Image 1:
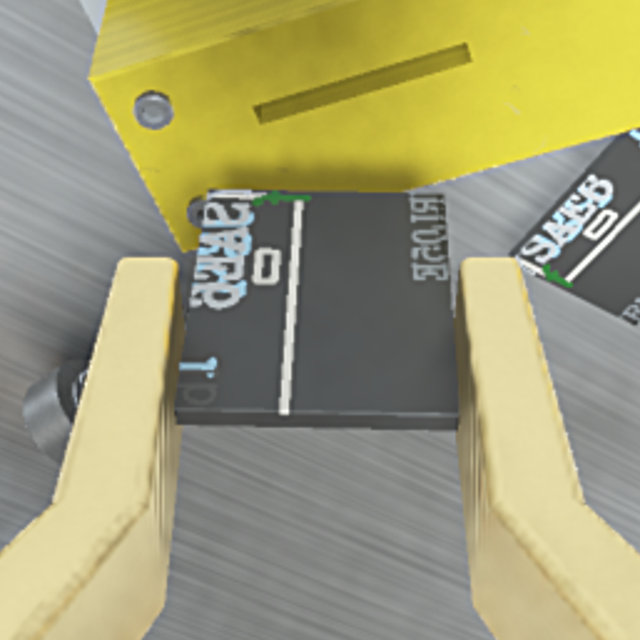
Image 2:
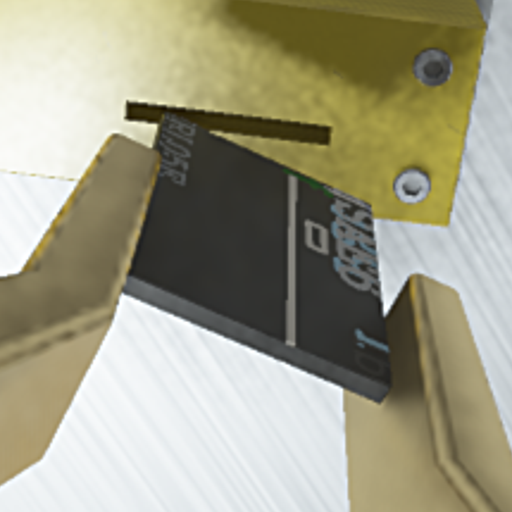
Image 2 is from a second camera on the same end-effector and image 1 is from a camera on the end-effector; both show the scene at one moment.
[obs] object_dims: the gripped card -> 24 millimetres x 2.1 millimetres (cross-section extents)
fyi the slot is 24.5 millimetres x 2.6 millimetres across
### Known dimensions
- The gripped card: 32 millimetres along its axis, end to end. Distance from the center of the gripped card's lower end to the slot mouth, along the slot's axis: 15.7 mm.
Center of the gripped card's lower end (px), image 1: (326, 198)
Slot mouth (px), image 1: (360, 84)
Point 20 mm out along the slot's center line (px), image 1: (364, 196)
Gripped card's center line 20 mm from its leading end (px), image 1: (320, 327)
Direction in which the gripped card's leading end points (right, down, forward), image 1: [0.03, -0.69, 0.72]
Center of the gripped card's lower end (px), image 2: (265, 165)
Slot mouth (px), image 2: (228, 123)
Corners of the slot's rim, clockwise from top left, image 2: (125, 100), (332, 126), (329, 146), (124, 120)
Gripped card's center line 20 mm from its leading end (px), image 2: (259, 263)
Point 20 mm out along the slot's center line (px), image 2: (216, 195)
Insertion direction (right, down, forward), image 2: [0.03, -0.32, 0.95]
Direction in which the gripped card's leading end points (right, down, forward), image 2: [0.02, -0.36, 0.93]
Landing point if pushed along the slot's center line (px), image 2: (269, 111)
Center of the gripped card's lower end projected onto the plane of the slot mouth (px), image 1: (326, 112)
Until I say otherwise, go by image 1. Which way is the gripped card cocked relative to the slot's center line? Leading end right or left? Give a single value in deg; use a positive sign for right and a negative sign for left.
1
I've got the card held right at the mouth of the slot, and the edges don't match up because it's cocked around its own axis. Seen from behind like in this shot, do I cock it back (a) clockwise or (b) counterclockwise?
b
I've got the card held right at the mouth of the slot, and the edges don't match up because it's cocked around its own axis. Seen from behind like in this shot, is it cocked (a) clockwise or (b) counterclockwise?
a
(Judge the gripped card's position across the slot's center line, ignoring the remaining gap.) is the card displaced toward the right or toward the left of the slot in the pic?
toward the left
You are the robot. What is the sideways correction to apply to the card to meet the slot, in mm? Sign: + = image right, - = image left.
+4 mm
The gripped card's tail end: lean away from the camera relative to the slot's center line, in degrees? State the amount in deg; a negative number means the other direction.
-2
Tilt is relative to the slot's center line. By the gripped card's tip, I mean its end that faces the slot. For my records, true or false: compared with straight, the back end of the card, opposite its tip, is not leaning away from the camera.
True
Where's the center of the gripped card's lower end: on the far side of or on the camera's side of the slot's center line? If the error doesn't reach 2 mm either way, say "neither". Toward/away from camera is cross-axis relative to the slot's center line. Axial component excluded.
Far side
